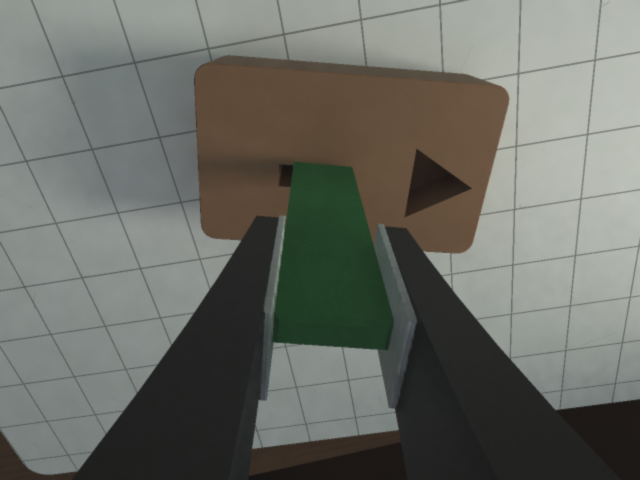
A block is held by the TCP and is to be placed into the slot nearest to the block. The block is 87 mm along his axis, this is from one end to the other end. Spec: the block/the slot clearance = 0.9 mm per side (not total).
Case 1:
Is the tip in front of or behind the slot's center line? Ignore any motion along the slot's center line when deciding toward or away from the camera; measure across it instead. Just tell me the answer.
In front
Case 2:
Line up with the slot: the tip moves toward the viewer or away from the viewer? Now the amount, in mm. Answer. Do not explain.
Away, 2.4 mm
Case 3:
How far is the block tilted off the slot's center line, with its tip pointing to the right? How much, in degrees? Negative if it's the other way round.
0
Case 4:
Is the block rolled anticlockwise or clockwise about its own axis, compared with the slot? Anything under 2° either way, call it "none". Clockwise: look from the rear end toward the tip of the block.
none
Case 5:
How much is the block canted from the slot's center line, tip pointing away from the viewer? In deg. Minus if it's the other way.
0
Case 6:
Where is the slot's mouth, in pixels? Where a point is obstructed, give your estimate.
(309, 177)
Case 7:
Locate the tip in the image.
(322, 172)
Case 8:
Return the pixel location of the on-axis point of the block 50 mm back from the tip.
(326, 236)
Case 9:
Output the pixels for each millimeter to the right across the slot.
2.9
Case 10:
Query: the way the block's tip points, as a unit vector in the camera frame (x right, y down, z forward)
[-0.01, -0.44, 0.90]
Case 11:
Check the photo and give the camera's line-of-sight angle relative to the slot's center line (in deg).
19°
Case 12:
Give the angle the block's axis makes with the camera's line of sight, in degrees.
18°
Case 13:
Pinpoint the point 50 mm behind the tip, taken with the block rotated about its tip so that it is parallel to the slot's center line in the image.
(326, 236)
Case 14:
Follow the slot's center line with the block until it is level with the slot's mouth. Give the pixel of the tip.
(322, 170)
